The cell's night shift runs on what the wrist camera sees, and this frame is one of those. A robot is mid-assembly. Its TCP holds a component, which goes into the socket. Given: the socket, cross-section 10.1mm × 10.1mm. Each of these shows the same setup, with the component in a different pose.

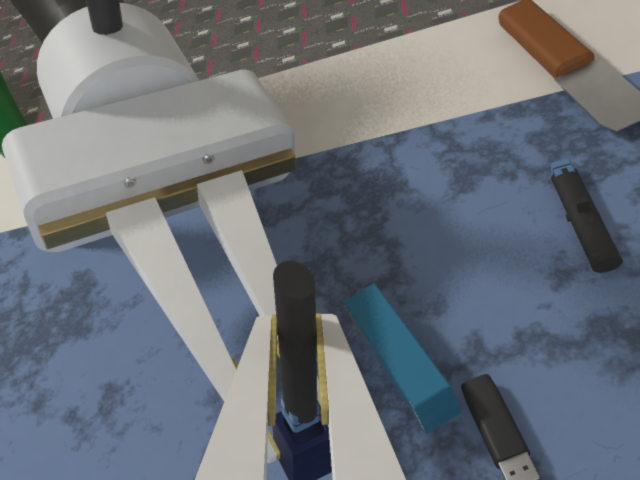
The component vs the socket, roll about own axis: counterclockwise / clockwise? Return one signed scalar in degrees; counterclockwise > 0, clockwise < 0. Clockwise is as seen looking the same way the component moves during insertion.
3

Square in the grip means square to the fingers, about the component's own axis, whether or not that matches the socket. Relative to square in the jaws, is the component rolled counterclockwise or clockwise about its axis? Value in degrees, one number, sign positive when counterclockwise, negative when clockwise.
28
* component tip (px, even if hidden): [300, 416]
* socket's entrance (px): [304, 424]
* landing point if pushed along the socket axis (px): [301, 436]
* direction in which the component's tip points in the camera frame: [0.01, 0.70, 0.71]
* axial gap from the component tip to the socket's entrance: 11.7 mm

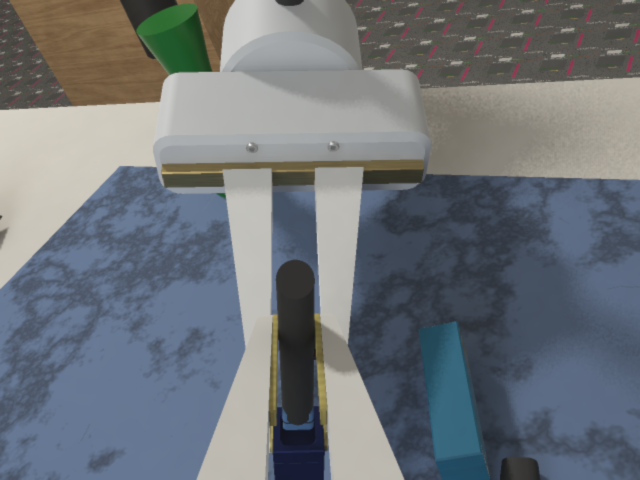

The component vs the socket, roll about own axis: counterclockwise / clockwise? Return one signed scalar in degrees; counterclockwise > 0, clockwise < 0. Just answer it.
0

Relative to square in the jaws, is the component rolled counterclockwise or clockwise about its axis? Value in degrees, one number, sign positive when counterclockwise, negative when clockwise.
0
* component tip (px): [298, 416]
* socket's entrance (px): [298, 428]
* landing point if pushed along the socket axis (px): [298, 428]
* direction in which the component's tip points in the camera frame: [0.00, 0.71, 0.71]
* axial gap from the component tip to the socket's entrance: 6.6 mm

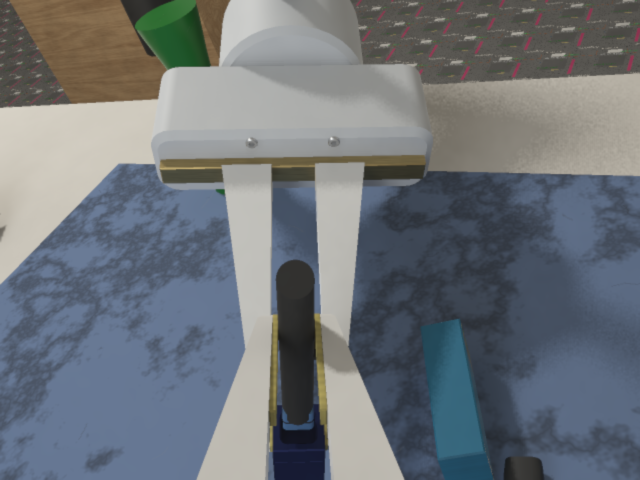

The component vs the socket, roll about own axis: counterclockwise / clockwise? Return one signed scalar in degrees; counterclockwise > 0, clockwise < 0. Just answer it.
0

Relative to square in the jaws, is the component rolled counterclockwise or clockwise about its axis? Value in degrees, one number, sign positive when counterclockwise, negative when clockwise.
0
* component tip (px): [298, 416]
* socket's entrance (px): [298, 426]
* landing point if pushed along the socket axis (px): [298, 421]
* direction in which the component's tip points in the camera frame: [0.00, 0.71, 0.71]
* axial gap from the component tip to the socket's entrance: 2.8 mm
